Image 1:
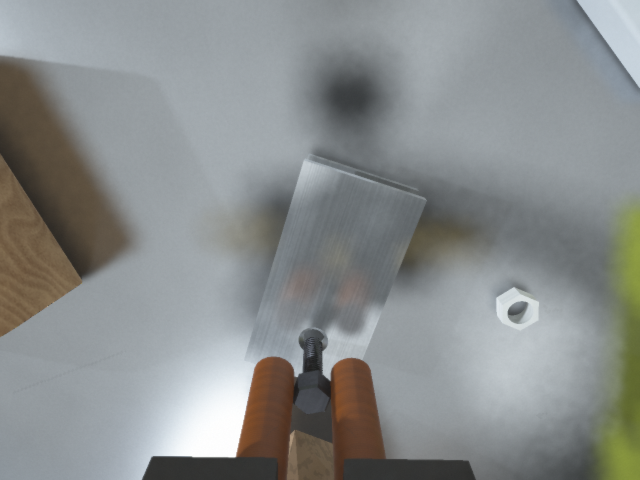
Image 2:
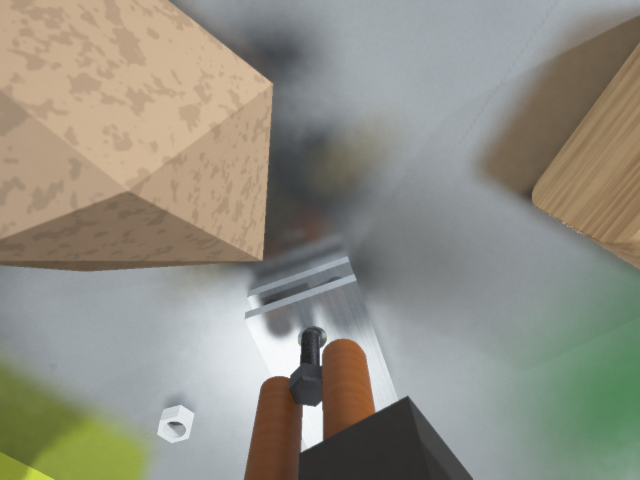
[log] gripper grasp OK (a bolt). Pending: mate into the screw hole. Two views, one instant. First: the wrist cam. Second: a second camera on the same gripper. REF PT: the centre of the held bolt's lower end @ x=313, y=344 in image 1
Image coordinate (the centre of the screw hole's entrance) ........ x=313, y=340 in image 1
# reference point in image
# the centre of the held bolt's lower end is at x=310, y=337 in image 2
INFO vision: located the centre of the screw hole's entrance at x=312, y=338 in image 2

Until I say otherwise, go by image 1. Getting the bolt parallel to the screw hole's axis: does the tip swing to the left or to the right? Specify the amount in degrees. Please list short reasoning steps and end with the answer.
Tip at x=313, y=344
20 mm back along its center line: x=312, y=397
If it were straight, that would be at x=305, y=392
The difference has a component of 6.9 px to the right
At about 4.52 px/mm, that's 6.9 / 4.52 = 1.5 mm
Its back end leans asin(1.5 / 20) = 4° that way, so its tip points to the left
Answer: 4 deg right

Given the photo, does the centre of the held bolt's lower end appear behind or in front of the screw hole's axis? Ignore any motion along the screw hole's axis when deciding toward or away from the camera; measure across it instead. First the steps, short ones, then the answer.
Image 1: tip at x=313, y=344, screw hole at x=313, y=340
Image 2: tip at x=310, y=337, screw hole at x=312, y=338
Let g be the gap along the axis, d the offset away from image 1's camera, and s the offset to the right in image 1
s ≈ 0.1 mm
In image 1 it looks 0.9 mm out along the axis: 0.52 g + 0.86 d = 0.9
In image 2 it looks -0.4 mm out along the axis: 0.58 g - 0.75 d + 0.31 s = -0.4
Solving: g = 0.3 mm, d = 0.8 mm
Answer: Behind

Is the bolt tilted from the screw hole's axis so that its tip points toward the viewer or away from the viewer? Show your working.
Tip at x=313, y=344
20 mm back along its center line: x=312, y=397
If it were straight, that would be at x=305, y=392
The difference has a component of 4.4 px away from the viewer
At about 3.79 px/mm, that's 4.4 / 3.79 = 1.2 mm
Its back end leans asin(1.2 / 20) = 3° that way, so its tip points toward the viewer
Answer: Toward
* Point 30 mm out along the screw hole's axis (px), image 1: x=301, y=420
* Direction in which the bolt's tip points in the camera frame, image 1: [0.00, -0.37, 0.93]
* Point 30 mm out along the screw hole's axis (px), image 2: x=324, y=427
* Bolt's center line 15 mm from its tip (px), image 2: x=309, y=375
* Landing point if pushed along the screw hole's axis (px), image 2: x=310, y=336
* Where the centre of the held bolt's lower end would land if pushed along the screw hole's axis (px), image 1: x=313, y=343
